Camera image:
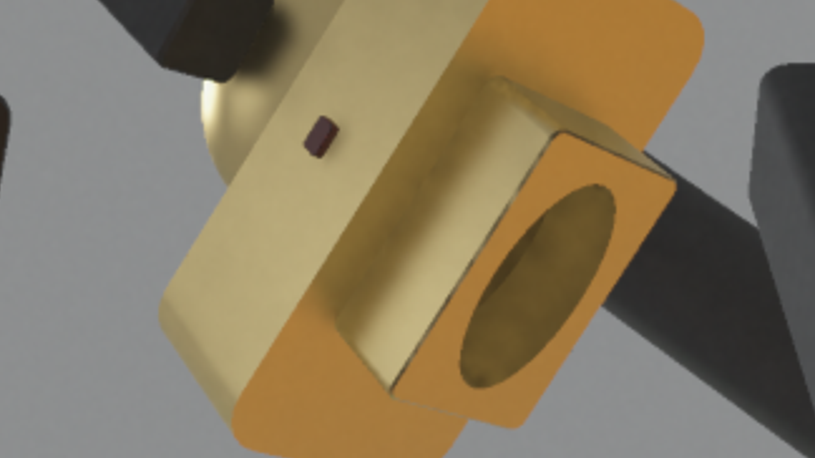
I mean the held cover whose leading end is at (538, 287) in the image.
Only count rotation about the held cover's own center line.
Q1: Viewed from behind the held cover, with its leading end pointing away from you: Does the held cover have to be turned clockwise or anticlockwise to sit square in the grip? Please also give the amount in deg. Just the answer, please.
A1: clockwise, 3°

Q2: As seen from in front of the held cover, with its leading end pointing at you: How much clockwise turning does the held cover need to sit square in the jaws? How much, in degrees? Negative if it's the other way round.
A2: -3

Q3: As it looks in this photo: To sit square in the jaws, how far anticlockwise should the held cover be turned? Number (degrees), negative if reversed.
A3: 3
